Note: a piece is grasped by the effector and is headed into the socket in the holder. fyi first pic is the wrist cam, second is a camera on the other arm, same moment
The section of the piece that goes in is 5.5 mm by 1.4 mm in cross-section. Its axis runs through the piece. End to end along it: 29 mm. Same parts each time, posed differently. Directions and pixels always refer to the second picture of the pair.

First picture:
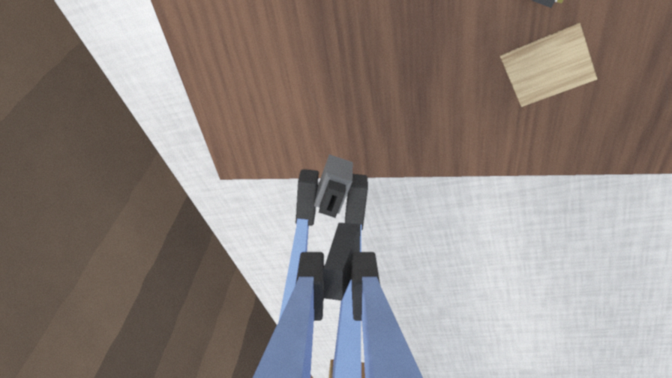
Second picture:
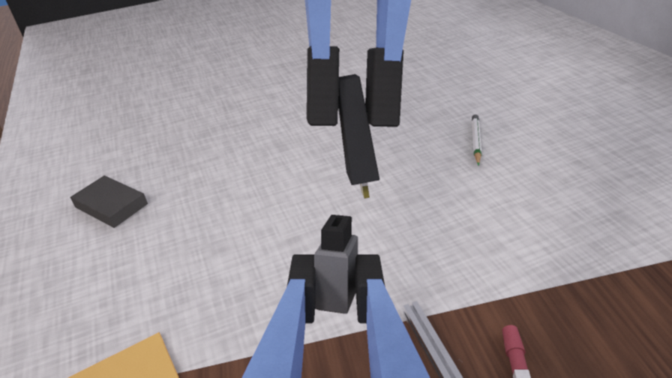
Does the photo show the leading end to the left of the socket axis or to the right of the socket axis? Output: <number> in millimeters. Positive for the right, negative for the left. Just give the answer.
7.2

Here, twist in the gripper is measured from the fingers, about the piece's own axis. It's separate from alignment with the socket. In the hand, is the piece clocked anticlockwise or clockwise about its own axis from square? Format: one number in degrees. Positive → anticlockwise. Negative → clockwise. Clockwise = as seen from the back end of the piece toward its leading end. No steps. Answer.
0

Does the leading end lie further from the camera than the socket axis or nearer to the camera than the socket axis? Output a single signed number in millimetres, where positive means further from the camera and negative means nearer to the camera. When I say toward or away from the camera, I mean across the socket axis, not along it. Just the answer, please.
-5.0

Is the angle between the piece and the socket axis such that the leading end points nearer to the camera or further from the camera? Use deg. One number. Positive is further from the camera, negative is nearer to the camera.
-2

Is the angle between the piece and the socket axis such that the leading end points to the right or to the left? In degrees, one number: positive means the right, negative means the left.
9

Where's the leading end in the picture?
x=365, y=195

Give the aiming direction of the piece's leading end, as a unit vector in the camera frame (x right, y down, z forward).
[0.17, 0.94, 0.30]

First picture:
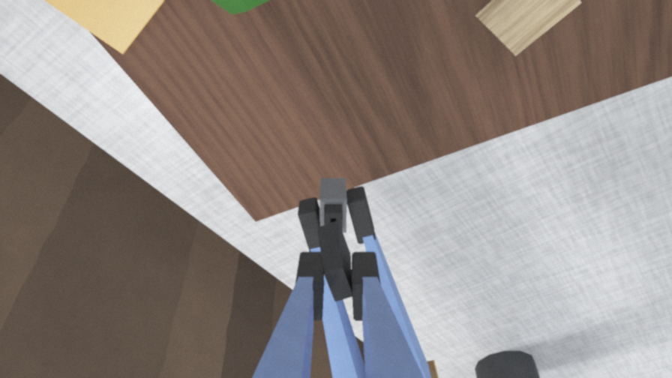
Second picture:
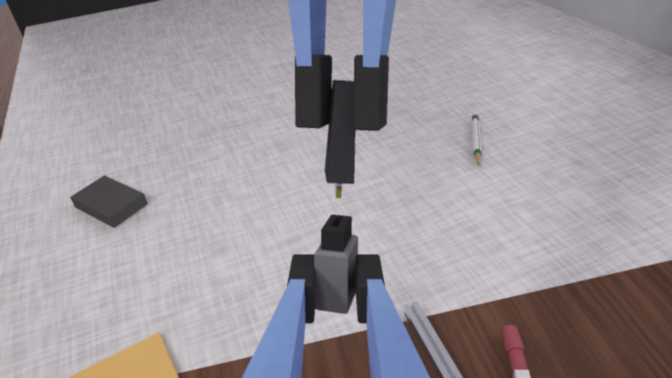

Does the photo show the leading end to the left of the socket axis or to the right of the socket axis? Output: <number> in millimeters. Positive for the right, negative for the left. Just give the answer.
0.3

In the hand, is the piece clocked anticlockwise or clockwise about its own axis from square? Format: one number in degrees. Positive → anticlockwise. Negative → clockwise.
18

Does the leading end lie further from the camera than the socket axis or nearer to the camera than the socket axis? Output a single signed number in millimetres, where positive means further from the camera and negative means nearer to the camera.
1.2

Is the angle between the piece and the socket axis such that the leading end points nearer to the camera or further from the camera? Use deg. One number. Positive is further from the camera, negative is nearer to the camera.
-3

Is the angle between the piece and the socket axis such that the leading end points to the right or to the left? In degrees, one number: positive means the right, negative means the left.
-3

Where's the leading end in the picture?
x=337, y=195

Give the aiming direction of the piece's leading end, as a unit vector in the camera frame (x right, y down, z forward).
[-0.05, 0.95, 0.29]
